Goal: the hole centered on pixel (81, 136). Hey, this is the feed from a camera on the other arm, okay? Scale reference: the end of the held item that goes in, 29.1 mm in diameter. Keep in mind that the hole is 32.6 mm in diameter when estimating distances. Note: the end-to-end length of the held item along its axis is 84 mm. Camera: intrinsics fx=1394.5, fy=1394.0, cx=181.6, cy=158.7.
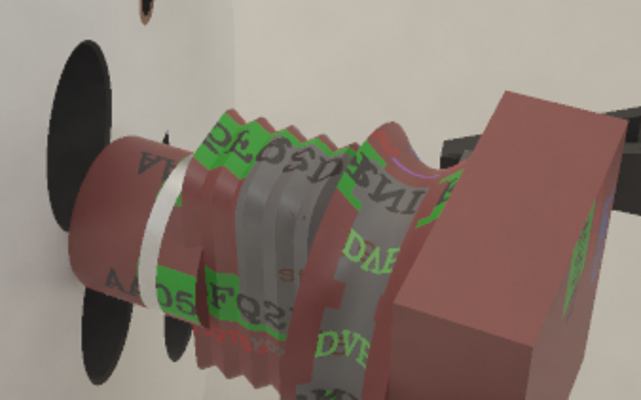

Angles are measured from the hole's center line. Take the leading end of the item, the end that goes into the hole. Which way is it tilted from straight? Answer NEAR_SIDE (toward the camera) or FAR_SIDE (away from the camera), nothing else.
FAR_SIDE
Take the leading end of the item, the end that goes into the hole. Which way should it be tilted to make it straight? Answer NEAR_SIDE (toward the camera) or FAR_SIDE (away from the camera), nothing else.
NEAR_SIDE
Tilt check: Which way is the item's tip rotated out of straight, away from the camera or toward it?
The tip is rotated 8° away from the camera.
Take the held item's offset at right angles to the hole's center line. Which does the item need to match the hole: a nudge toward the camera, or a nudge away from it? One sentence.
It needs a nudge toward the camera.
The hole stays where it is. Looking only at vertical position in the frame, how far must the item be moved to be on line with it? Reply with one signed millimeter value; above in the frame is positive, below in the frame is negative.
+12.6 mm
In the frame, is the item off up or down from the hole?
down
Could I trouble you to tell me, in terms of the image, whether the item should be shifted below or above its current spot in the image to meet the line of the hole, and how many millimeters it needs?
Above, 12.6 mm
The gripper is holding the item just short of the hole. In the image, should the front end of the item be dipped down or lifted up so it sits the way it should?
down
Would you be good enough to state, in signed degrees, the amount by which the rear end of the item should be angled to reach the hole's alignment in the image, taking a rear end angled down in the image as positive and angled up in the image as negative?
-9°
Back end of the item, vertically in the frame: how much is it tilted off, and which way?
9°, down
